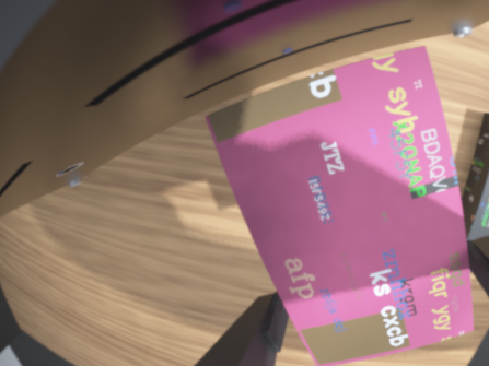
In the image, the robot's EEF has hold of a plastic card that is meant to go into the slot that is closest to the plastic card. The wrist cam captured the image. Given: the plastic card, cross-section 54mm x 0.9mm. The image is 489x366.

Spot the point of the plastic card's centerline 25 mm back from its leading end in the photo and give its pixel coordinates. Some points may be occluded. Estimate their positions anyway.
(342,178)
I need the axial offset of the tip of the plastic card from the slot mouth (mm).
6
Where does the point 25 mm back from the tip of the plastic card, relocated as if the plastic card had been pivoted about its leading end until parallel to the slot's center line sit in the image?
(342,178)
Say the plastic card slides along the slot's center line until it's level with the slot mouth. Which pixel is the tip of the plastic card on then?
(301,50)
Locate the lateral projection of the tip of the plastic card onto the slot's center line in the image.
(299,79)
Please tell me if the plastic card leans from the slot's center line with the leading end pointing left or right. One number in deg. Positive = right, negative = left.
0
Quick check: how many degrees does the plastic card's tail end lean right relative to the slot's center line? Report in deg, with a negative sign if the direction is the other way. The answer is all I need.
0
